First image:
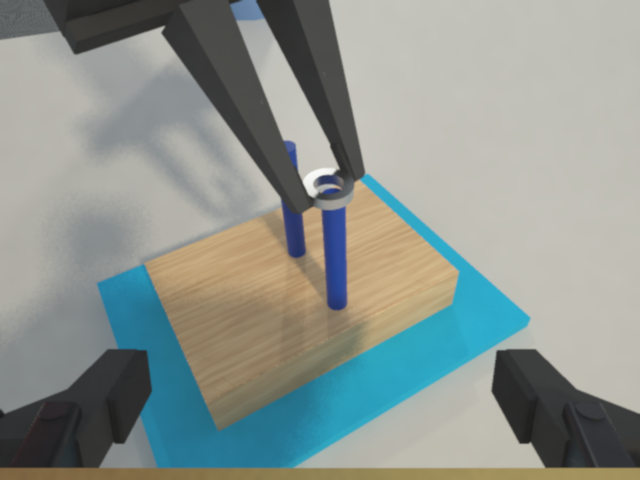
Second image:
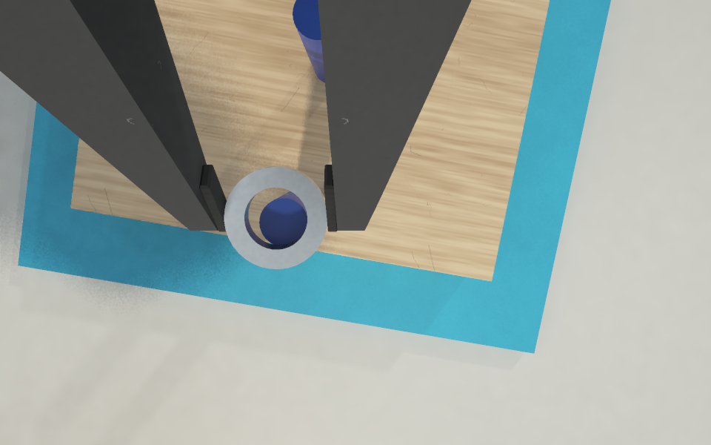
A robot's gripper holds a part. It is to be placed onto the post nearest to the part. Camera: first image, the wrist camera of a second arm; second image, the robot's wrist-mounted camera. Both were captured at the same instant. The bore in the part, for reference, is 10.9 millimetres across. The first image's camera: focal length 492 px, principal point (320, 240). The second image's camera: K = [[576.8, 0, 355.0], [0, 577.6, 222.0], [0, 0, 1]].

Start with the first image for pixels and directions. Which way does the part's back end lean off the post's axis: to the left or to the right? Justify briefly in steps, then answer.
Leading end at (328, 193)
10 mm back along its center line: (328, 170)
If it were straight, that would be at (327, 170)
The difference has a component of 1.2 px to the right
At about 2.96 px/mm, that's 1.2 / 2.96 = 0.4 mm
Its back end leans asin(0.4 / 10) = 2° that way, so its leading end points to the left
Answer: Right

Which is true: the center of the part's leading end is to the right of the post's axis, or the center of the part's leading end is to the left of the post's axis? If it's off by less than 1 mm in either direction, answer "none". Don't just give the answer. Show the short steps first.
Leading end at (328, 193), post at (333, 195)
Gap along the axis ≈ 0.5 mm
Pushed straight on, it lands at (328, 195)
Its miss has a component of 4.4 px to the left
Scale that way ≈ 2.84 px/mm
Offset = 4.4 / 2.84 = 1.5 mm
Answer: Left
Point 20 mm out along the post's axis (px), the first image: (331, 147)
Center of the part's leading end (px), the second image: (278, 215)
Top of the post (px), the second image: (283, 222)
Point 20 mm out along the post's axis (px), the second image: (268, 237)
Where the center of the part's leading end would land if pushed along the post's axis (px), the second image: (278, 215)
